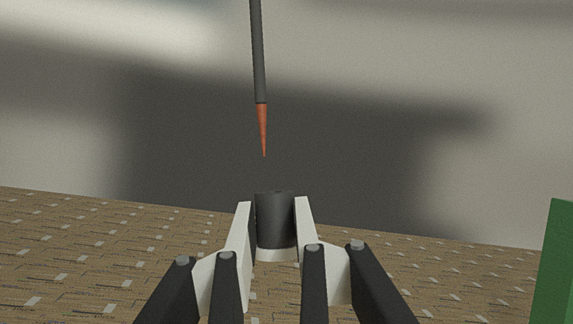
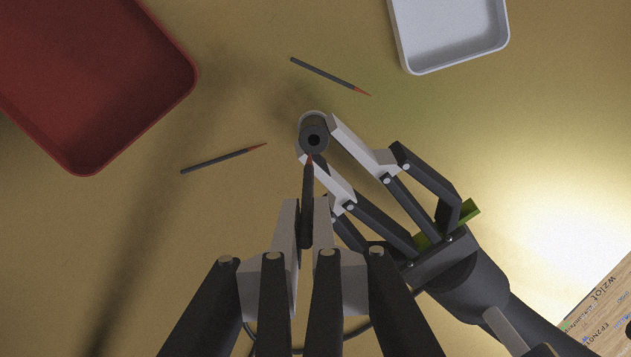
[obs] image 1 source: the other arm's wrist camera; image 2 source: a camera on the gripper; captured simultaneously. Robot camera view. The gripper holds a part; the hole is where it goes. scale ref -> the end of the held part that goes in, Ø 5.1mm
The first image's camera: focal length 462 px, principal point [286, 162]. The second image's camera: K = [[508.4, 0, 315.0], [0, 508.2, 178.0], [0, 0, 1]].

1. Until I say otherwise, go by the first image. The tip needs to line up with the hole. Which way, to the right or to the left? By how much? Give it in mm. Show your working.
Tip at [264, 156], hole at [273, 191]
Gap along the axis ≈ 16.3 mm
Pushed straight in, it lands at [266, 192]
Its miss has a component of 7.4 px to the left
Scale that way ≈ 2.22 px/mm
Offset = 7.4 / 2.22 = 3.3 mm
So: Right, 3.3 mm
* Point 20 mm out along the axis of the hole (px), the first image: [271, 147]
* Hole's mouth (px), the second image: [313, 140]
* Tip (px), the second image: [309, 153]
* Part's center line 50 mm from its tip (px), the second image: [308, 188]
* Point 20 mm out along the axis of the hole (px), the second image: [313, 151]
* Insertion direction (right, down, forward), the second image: [0.01, -0.37, 0.93]
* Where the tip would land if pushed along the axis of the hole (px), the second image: [310, 144]
